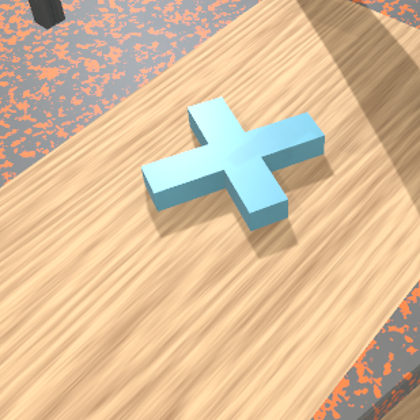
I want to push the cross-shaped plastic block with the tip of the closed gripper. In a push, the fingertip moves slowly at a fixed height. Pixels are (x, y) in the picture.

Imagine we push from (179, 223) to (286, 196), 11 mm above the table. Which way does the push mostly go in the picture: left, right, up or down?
right

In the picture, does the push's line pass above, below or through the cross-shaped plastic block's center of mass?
Below it

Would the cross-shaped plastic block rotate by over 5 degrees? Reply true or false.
true
